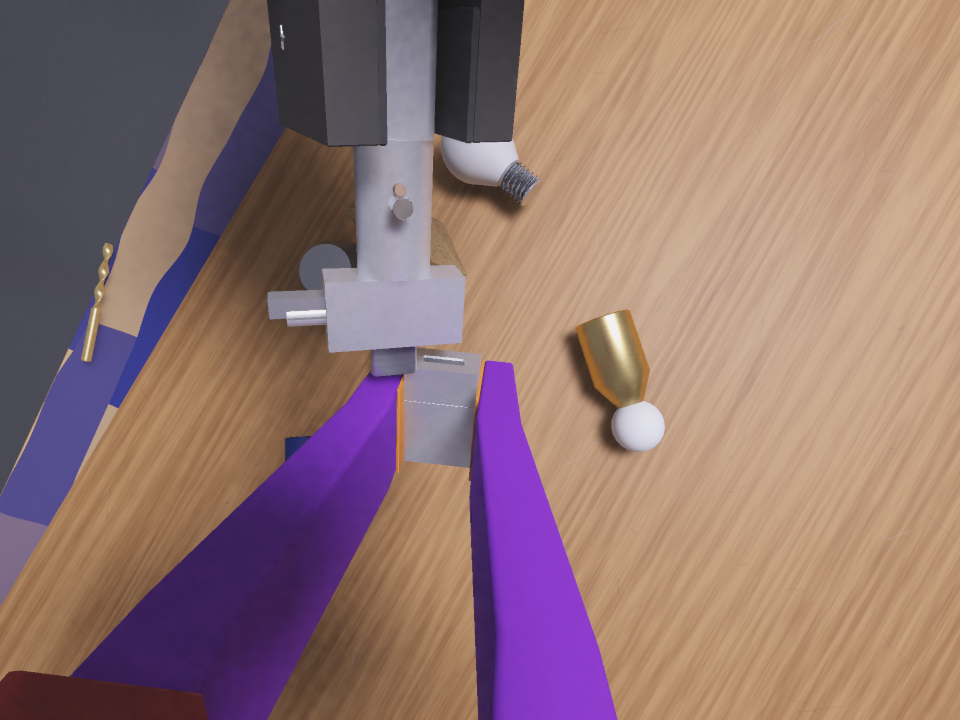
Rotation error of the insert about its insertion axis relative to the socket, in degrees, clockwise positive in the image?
-22
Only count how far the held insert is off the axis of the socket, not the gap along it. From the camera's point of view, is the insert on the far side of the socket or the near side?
The near side
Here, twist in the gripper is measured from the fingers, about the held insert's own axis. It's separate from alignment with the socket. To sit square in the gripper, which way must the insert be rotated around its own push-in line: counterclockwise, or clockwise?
It must be rotated counterclockwise, by 16 degrees.
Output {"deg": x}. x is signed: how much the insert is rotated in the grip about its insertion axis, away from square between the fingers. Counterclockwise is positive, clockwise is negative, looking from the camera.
{"deg": -16}
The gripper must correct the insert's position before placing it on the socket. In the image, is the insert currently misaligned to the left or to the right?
To the left
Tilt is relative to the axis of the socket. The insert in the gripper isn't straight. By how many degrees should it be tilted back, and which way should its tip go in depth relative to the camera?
6°, tip away from the camera
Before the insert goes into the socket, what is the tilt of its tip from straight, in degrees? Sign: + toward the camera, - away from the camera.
+6°
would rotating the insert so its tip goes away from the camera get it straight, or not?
yes
